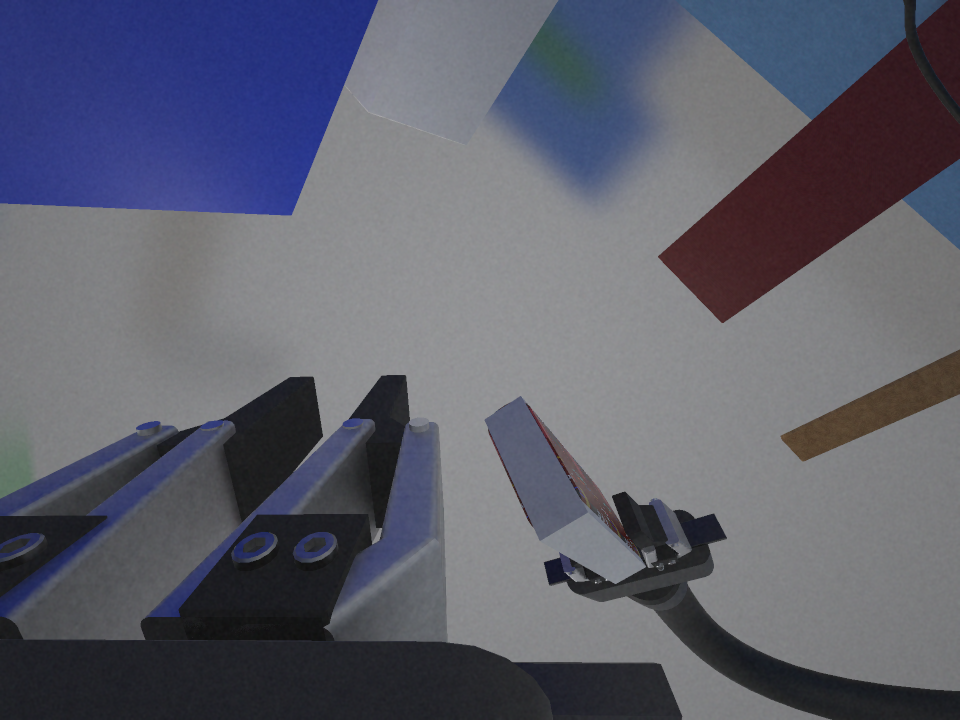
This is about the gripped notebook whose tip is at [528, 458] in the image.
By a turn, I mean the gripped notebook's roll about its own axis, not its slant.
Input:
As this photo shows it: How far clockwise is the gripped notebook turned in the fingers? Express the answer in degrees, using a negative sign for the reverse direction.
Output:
-12.6
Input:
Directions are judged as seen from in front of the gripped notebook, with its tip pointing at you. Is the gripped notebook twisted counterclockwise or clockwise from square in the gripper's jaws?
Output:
counterclockwise
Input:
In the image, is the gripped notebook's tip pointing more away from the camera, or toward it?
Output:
toward
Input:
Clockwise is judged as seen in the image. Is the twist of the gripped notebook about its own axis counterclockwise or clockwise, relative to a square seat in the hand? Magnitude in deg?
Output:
counterclockwise, 12.6 degrees
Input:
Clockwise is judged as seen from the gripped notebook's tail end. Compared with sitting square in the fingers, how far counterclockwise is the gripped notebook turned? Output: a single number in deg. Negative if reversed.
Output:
-12.6
